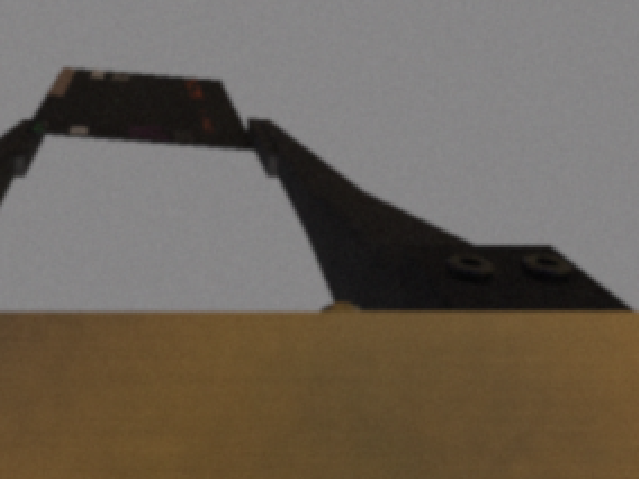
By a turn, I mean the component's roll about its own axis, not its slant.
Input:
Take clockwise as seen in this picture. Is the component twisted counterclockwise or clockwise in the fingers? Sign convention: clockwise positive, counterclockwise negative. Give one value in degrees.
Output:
5
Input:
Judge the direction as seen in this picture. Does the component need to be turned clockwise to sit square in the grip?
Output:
no
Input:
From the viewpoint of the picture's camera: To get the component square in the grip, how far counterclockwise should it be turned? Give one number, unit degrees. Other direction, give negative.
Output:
5
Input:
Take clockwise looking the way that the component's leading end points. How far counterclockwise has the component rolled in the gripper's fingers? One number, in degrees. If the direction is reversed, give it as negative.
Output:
-5
